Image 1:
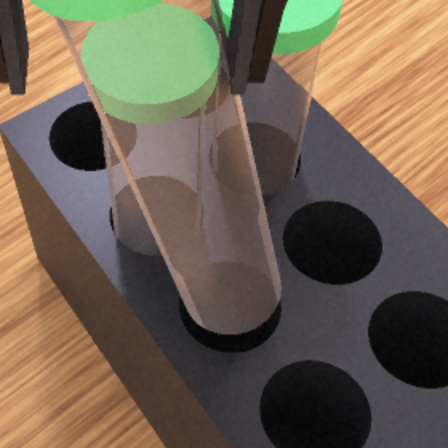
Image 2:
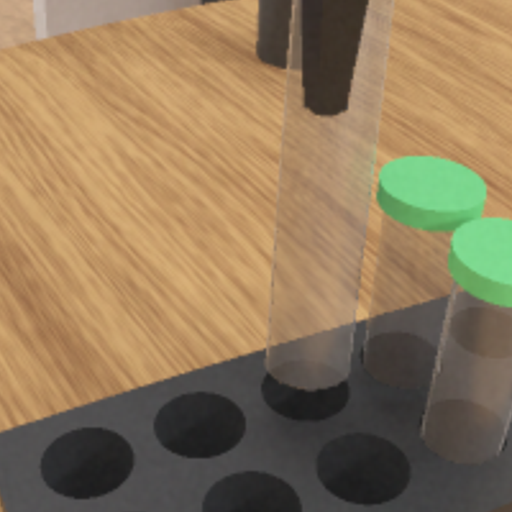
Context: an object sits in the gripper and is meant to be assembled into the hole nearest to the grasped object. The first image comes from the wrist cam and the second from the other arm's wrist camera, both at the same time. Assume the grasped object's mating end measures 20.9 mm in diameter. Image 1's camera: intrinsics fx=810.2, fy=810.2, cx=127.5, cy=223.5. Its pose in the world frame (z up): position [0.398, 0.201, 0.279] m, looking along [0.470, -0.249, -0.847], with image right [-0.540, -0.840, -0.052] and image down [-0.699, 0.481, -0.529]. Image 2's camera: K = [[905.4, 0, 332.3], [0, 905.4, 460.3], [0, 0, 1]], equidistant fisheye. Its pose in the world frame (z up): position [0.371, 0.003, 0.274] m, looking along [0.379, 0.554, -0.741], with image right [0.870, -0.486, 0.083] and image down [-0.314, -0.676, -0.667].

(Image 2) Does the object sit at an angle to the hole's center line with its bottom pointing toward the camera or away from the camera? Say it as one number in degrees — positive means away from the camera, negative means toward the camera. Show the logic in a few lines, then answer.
Bottom at (306, 369)
50 mm back along its center line: (325, 179)
If it were straight, that would be at (321, 198)
The difference has a component of 23.5 px away from the camera
At about 2.31 px/mm, that's 23.5 / 2.31 = 10.2 mm
Its back end leans asin(10.2 / 50) = 12° that way, so its bottom points toward the camera
Final answer: -12
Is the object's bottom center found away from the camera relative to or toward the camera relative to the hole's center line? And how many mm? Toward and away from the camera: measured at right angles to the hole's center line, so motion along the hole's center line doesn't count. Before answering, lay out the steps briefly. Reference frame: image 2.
Image 2: bottom at (306, 369), hole at (305, 389)
Image 1: bottom at (232, 291), hole at (229, 305)
Let g be the gap along the axis, d the offset away from image 2's camera, and s the offset to the right in image 2
s ≈ -0.1 mm
In image 2 it looks 5.0 mm out along the axis: 0.73 g + 0.69 d = 5.0
In image 1 it looks 0.2 mm across the axis (right is positive): -0.98 d - 0.2 s = 0.2
Solving: g = 7.0 mm, d = -0.2 mm
Final answer: 0.2 mm toward
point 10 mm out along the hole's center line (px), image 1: (232, 284)
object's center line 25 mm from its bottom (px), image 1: (212, 232)
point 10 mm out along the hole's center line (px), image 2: (308, 360)
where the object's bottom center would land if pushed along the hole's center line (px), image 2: (305, 390)
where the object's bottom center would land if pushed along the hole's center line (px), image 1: (230, 305)
